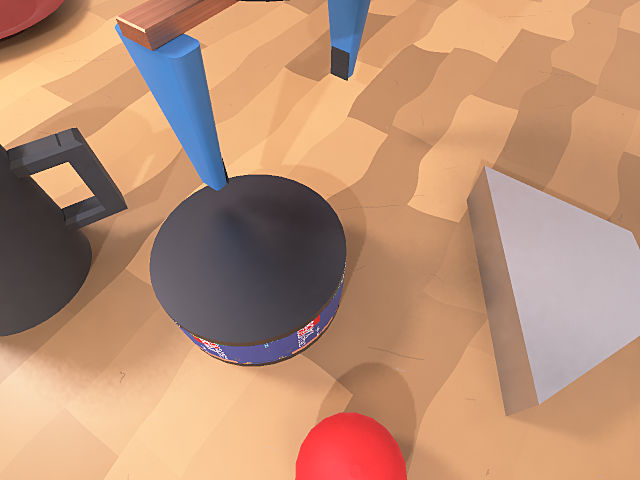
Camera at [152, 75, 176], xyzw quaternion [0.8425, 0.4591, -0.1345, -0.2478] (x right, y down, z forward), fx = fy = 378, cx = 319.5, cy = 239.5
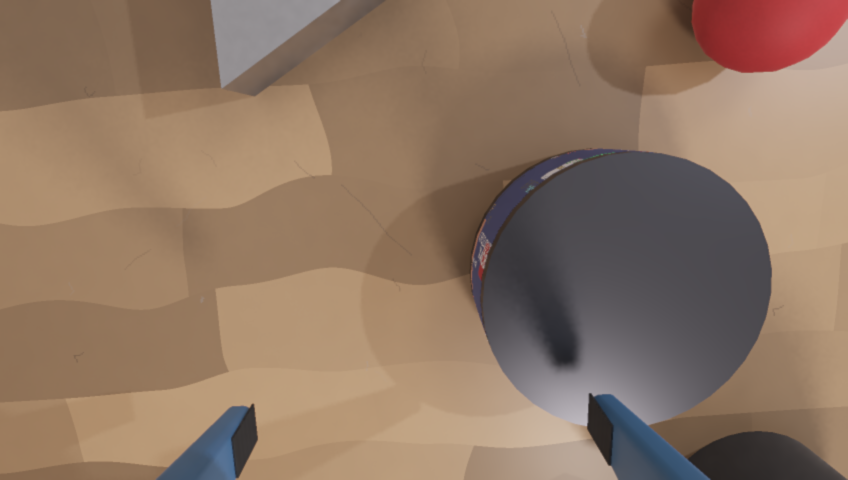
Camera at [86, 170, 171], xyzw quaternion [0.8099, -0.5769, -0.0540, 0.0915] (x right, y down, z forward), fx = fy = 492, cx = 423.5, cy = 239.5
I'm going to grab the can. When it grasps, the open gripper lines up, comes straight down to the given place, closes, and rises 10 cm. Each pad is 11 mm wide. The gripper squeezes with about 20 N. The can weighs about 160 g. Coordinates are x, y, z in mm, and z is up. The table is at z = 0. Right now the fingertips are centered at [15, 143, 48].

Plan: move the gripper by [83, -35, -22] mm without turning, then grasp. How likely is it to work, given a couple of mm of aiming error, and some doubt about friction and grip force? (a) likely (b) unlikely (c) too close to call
b
